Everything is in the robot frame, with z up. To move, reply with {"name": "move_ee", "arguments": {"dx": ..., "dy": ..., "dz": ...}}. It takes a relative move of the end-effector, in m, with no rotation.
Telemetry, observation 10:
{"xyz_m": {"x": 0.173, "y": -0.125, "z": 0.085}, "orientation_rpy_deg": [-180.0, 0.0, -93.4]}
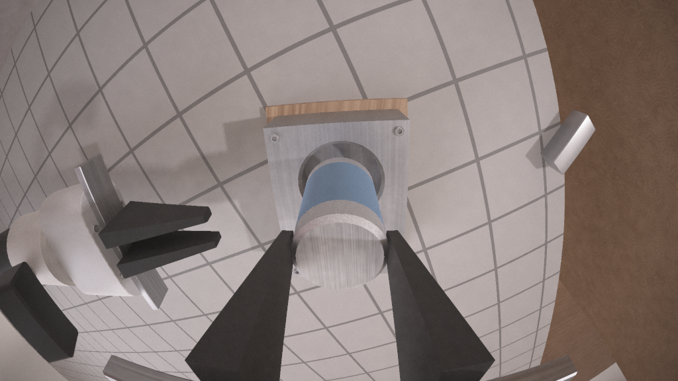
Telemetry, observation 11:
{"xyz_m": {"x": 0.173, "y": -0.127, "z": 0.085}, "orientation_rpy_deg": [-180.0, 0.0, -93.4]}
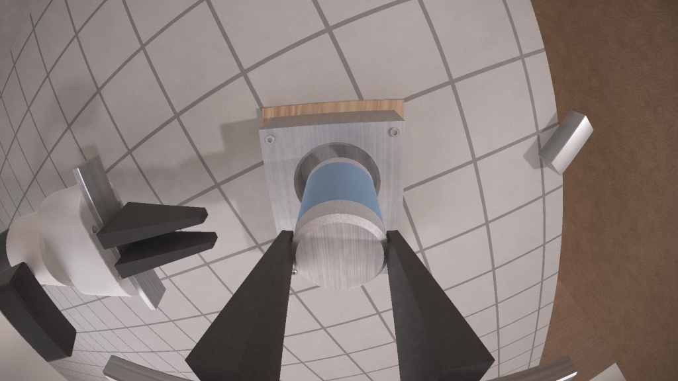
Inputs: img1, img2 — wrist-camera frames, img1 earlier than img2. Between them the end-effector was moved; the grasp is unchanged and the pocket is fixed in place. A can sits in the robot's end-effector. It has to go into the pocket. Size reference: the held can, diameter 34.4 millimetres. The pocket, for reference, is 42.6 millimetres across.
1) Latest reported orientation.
[-180.0, 0.0, -93.4]
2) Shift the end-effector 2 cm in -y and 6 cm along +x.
{"name": "move_ee", "arguments": {"dx": 0.060, "dy": -0.020, "dz": 0.000}}
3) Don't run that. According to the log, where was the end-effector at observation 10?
{"x": 0.173, "y": -0.125, "z": 0.085}
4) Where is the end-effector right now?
{"x": 0.173, "y": -0.127, "z": 0.085}
